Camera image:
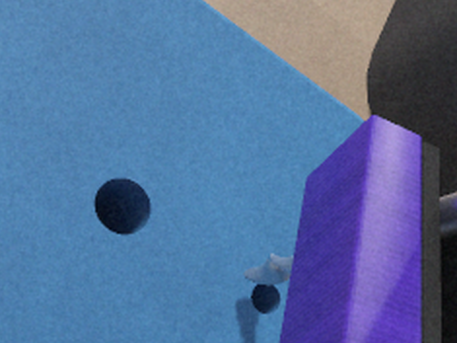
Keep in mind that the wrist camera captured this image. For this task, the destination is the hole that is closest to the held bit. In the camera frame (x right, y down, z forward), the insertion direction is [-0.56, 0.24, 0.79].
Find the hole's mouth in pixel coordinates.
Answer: (266, 298)

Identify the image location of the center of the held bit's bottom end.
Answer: (257, 273)

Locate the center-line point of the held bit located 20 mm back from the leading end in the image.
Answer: (342, 248)

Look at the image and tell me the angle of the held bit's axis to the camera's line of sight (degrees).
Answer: 25

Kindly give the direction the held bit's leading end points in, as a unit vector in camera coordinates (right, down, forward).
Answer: [-0.52, 0.17, 0.84]

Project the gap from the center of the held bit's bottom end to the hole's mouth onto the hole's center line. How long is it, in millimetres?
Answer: 2.9 mm

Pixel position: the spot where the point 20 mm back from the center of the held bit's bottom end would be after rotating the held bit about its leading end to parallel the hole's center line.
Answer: (351, 233)

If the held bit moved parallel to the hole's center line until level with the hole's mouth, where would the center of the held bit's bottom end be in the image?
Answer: (245, 278)

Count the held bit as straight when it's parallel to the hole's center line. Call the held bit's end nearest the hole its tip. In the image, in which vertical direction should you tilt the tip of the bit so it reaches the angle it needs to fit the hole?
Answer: Down

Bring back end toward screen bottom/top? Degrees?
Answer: Toward screen top, 3°

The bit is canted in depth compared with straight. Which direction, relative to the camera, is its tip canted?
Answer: Away from the camera

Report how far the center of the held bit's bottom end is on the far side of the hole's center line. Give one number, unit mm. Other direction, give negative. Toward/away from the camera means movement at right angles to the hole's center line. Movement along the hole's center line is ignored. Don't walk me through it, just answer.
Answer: -1.5

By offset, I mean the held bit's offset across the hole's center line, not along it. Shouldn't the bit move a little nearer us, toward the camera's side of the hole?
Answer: No

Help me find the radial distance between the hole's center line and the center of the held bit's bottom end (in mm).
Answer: 3.2
